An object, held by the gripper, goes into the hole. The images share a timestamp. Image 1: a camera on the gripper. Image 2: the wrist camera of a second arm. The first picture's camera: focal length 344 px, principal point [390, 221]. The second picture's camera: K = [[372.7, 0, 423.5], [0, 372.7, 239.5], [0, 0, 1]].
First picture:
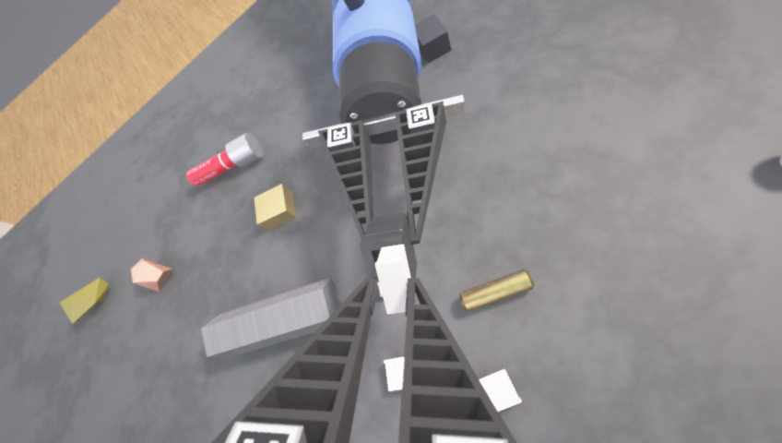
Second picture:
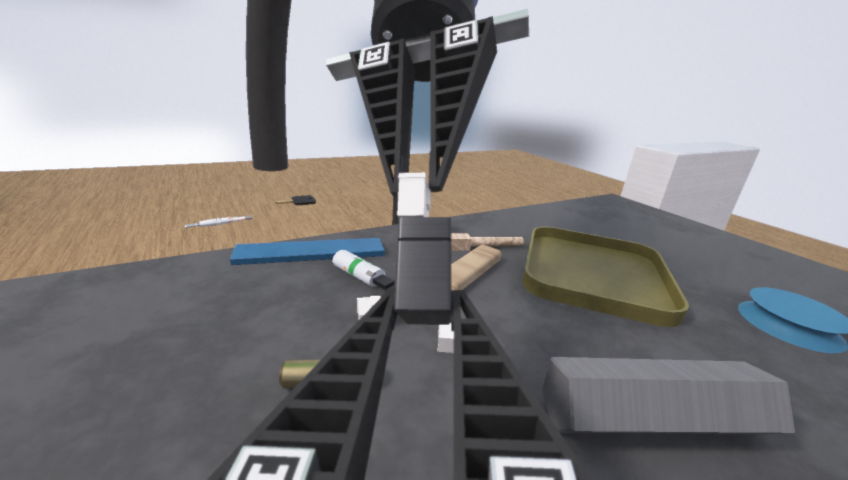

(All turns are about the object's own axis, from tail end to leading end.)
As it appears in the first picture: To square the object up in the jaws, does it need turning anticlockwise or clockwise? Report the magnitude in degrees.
Clockwise, 11°
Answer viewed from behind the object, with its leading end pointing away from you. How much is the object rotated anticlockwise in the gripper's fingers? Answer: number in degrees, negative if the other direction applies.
11
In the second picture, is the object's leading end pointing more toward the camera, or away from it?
Toward
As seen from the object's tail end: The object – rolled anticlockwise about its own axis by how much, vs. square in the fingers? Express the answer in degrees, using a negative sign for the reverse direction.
11
